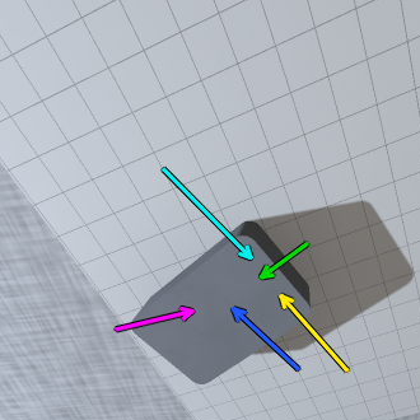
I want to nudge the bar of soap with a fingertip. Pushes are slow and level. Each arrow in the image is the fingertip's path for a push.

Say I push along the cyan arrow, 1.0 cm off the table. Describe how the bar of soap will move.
It slides, and turns clockwise by about 20° (seen from above).
